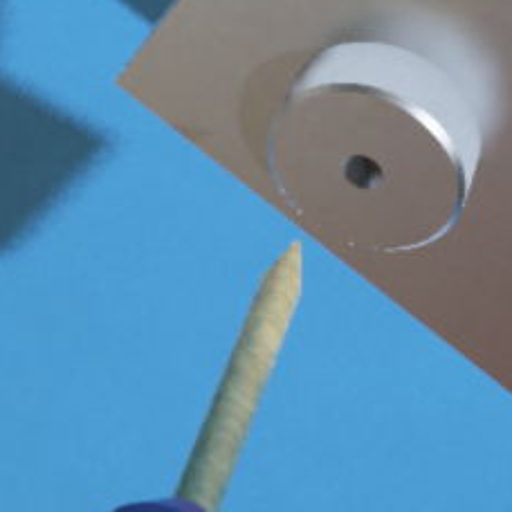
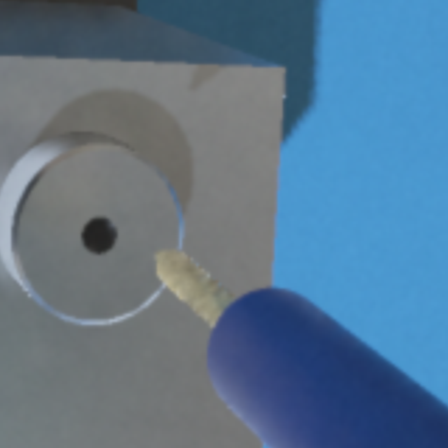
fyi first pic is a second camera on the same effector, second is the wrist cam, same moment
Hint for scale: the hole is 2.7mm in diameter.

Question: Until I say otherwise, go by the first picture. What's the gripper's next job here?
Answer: Swing the grasped piece's tail end 2.5° left, pivoting on its leading end. Move the grasped piece 0.18 cm right. Then guide it straight in.
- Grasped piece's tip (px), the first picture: (298, 242)
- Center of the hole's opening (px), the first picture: (362, 172)
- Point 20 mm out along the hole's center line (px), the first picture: (260, 407)
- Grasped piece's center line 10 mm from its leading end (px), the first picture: (248, 368)
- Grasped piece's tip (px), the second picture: (158, 253)
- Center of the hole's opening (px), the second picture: (99, 235)
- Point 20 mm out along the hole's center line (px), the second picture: (196, 314)
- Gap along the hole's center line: 0.79 cm
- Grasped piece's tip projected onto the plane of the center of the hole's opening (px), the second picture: (122, 226)
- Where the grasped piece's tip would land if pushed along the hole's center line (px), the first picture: (335, 161)

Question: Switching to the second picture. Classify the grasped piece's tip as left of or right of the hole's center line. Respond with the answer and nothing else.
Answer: Right

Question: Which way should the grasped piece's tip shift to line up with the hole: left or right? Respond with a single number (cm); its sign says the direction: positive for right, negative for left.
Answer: -0.18
